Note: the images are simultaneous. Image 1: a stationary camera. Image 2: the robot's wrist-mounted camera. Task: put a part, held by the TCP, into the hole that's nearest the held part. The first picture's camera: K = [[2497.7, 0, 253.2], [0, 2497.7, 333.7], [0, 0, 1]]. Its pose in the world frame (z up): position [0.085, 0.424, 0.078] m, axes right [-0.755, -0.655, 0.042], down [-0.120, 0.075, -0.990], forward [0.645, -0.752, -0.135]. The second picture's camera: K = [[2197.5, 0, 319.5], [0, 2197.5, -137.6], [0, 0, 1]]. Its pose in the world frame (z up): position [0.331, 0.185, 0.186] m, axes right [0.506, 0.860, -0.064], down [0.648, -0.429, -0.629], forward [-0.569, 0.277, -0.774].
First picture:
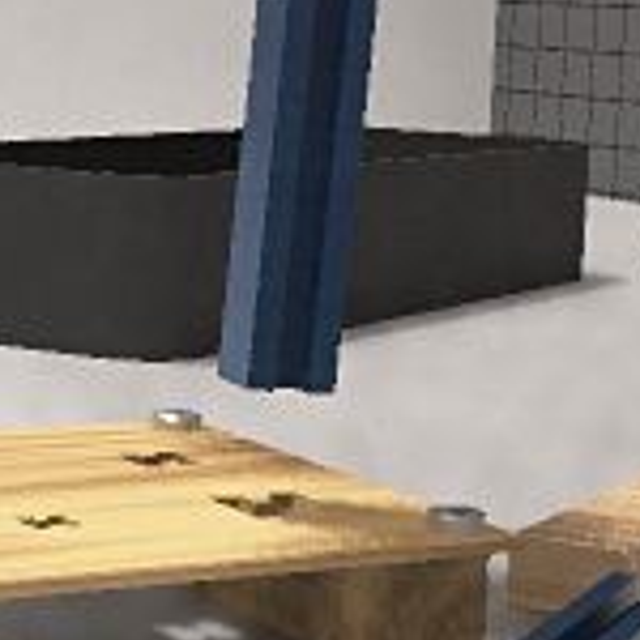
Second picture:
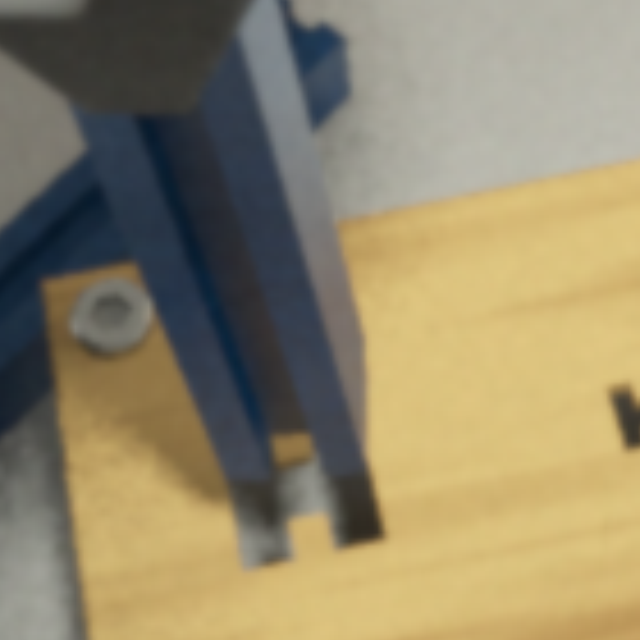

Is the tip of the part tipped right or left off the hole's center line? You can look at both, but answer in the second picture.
Right
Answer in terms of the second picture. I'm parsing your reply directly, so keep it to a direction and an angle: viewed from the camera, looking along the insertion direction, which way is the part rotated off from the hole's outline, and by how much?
clockwise 11°
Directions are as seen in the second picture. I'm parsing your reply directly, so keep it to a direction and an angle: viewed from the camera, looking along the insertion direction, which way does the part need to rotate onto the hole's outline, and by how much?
counterclockwise 11°
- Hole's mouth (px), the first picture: (275, 504)
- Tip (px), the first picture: (275, 385)
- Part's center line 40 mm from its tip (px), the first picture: (313, 30)
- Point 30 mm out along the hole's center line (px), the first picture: (287, 241)
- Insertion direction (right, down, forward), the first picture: [-0.04, 0.99, 0.13]
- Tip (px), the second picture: (297, 409)
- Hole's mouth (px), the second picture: (301, 486)
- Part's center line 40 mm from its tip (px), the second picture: (202, 126)
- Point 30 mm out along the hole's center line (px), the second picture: (269, 306)
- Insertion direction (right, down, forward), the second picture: [0.06, 0.63, 0.77]
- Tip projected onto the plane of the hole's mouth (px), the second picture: (309, 485)
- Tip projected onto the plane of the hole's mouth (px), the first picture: (270, 505)
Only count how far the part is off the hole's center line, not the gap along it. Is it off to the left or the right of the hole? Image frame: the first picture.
left
